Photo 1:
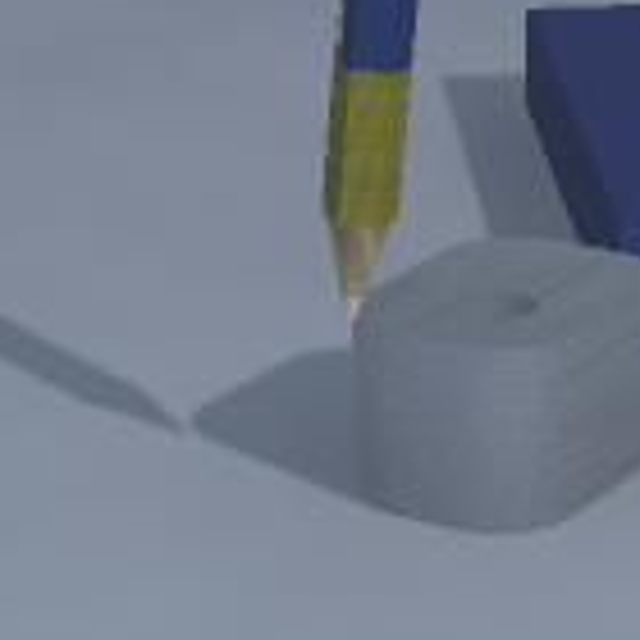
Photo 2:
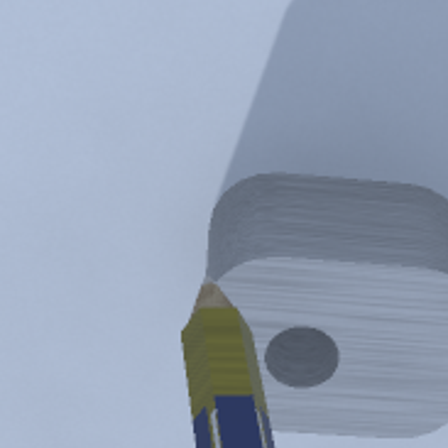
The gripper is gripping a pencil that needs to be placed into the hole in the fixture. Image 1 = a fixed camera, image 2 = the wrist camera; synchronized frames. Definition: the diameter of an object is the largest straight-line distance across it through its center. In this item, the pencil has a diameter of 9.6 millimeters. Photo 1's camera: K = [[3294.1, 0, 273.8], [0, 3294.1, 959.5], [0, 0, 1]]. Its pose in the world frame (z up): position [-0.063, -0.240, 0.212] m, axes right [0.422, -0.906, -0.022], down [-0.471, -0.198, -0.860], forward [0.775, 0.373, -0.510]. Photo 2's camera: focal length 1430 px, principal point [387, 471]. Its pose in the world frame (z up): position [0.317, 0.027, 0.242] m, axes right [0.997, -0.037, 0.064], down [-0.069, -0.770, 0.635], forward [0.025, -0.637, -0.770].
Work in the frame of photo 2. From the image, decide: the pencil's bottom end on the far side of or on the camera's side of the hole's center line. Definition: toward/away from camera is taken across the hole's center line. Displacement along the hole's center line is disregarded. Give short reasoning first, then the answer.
Photo 2: leading end at [207, 278], hole at [302, 357]
Photo 1: leading end at [350, 319], hole at [494, 305]
Let g be the gap along the axis, d the offset away from photo 2's camera, and s the offset to the right in photo 2
s ≈ -13.6 mm
In photo 2 it looks -11.4 mm out along the axis: 0.57 g + 0.82 d + 0.05 s = -11.4
In photo 1 it looks -1.8 mm out along the axis: 0.94 g - 0.15 d + 0.3 s = -1.8
Solving: g = 0.3 mm, d = -13.3 mm
=> Camera's side
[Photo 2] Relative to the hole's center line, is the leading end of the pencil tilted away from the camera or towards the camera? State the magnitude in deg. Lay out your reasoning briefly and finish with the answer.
If it were straight, the pencil would be seen about 32° from end-on
It's seen about 34° from end-on
Its rear end leans 34 - 32 = 2° away from the camera, so its leading end points towards the camera
=> Towards, 2 deg
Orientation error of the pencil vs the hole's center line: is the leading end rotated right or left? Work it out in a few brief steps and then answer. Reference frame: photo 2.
Leading end at [207, 278]
30 mm back along its center line: [230, 414]
If it were straight, that would be at [199, 407]
The difference has a component of 30.5 px right
At about 8.13 px/mm, that's 30.5 / 8.13 = 3.8 mm
Its rear end leans asin(3.8 / 30) = 7° that way, so its leading end points left
=> Left
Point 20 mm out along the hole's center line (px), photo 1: [496, 149]
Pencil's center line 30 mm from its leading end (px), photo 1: [371, 77]
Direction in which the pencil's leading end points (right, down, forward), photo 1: [-0.07, 0.90, 0.43]
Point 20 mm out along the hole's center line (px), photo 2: [304, 442]
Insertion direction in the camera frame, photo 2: [-0.06, -0.63, 0.77]
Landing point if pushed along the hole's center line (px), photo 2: [207, 277]
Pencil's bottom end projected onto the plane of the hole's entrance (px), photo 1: [350, 321]
